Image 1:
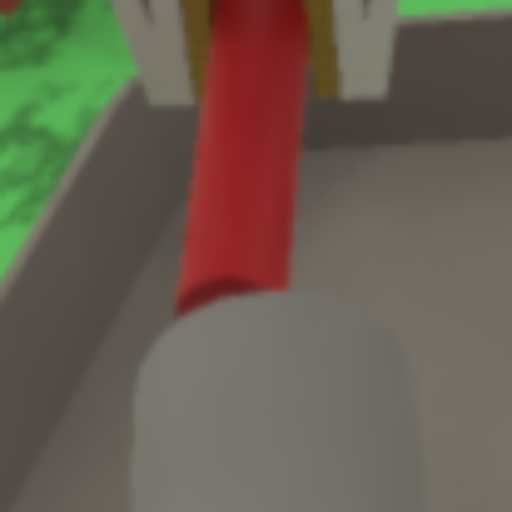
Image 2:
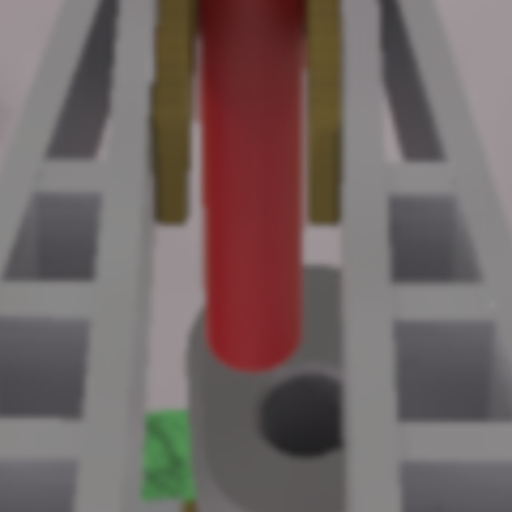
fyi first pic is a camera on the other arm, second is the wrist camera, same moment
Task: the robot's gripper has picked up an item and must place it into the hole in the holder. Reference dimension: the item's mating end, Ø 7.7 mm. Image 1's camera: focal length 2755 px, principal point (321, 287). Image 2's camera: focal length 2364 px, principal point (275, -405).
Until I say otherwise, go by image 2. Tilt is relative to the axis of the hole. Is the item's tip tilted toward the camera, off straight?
No.
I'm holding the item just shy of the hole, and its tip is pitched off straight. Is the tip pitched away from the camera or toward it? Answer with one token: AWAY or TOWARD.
AWAY
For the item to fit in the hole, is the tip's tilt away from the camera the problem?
Yes
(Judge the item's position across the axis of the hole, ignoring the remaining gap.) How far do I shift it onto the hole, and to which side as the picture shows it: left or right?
3.6 mm to the right
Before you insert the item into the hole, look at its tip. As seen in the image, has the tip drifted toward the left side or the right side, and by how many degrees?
The left side, 4 degrees
